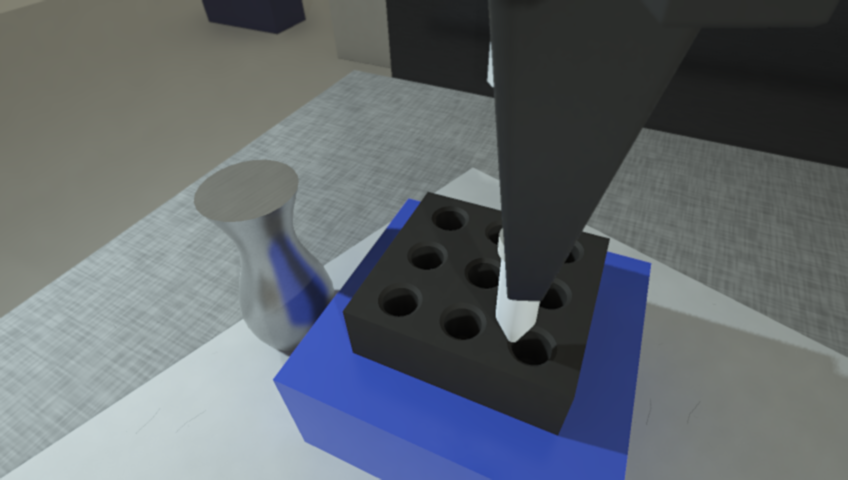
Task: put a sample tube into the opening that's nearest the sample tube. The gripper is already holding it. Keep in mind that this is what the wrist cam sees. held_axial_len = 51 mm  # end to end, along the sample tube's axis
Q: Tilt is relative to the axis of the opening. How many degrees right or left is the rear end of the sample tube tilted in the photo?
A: 2° left.

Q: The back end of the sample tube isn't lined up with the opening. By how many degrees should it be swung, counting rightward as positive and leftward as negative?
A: +2°

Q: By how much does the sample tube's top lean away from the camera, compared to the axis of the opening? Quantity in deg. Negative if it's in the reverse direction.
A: 4

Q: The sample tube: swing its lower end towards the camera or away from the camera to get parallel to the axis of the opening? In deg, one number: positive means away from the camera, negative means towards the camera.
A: 4

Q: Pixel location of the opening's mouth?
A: (532, 345)

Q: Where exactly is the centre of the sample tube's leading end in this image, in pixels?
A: (512, 338)

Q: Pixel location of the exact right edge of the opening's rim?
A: (552, 350)

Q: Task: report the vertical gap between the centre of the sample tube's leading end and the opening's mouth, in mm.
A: 5 mm

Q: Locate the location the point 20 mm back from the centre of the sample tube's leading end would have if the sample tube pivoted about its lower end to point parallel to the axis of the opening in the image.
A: (518, 307)

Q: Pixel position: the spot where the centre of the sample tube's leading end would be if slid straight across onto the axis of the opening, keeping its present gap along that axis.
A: (533, 338)

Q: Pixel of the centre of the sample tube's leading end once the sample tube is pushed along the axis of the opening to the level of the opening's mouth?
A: (511, 344)
